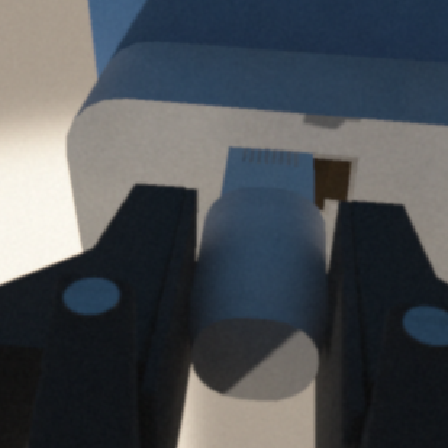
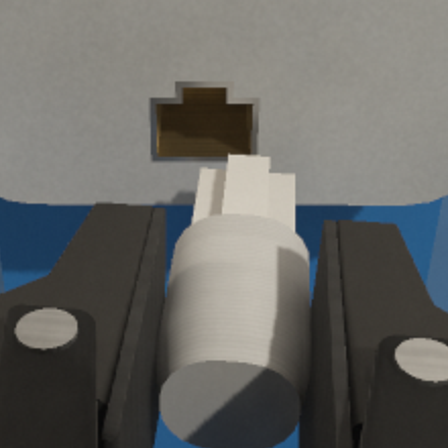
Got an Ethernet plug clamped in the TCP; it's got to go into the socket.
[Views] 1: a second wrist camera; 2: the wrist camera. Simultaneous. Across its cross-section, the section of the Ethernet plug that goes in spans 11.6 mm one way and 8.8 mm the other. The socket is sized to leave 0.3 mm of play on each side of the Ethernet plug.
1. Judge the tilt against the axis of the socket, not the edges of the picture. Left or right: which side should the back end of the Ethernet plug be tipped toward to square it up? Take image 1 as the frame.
Left

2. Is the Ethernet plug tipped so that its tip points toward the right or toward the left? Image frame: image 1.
Its tip points toward the left.

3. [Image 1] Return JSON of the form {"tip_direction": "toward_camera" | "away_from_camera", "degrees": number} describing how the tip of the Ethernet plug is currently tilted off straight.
{"tip_direction": "away_from_camera", "degrees": 4}

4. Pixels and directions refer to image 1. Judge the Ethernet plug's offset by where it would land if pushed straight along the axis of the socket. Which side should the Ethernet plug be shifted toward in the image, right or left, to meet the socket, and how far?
Right, 5.8 mm

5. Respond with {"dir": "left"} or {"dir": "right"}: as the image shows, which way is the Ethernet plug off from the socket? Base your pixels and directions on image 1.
{"dir": "left"}

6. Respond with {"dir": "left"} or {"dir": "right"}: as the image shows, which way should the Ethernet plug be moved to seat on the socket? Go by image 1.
{"dir": "right"}

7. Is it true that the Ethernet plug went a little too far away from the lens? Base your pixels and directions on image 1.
No
